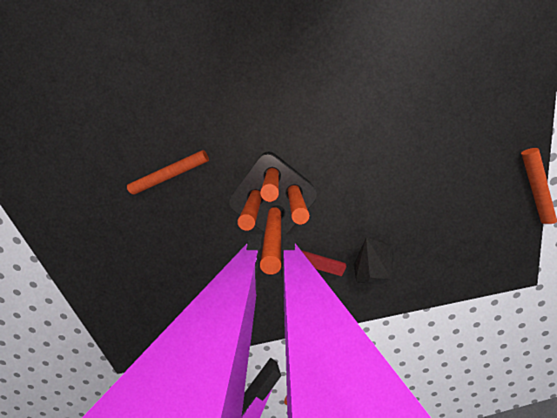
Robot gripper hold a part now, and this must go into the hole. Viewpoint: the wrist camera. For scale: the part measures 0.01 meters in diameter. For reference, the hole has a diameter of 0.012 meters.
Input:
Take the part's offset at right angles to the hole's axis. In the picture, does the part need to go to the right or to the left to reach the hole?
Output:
It needs to go to the right.
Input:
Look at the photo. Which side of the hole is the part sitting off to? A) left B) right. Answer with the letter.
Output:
A
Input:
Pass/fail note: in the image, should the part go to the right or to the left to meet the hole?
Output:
To the right
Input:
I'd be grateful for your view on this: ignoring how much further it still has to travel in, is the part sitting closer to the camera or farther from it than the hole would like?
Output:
closer
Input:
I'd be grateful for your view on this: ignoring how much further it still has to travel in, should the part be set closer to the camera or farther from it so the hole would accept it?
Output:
farther
